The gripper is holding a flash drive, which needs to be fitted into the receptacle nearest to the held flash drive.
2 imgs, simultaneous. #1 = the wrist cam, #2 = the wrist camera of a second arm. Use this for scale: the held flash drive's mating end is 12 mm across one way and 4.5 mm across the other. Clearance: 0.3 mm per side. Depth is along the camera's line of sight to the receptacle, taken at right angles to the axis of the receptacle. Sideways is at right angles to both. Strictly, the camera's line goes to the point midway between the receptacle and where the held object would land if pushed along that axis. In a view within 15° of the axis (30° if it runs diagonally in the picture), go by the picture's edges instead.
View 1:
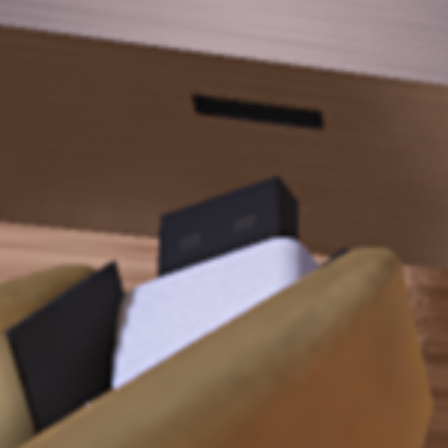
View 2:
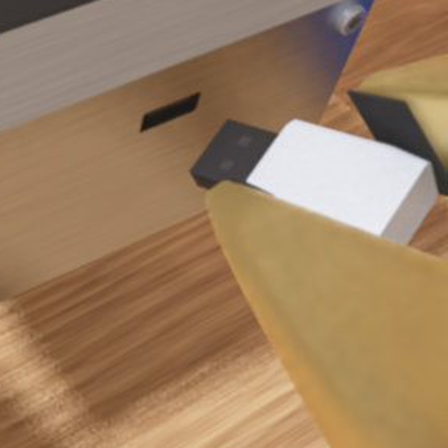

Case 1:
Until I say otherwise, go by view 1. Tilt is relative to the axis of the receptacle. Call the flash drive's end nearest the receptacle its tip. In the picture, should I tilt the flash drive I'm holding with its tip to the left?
No
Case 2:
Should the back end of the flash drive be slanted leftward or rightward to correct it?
It should be slanted leftward.
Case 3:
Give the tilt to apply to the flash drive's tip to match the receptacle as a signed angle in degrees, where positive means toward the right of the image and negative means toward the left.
+9°
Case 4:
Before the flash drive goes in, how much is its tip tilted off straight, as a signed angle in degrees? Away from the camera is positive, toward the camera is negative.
+25°
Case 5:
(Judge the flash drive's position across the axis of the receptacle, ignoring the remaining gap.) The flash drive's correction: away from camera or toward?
Away from the camera.
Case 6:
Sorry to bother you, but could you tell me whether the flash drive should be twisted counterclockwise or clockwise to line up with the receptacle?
Clockwise
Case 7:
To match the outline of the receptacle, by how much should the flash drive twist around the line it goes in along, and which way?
Clockwise, 24°.
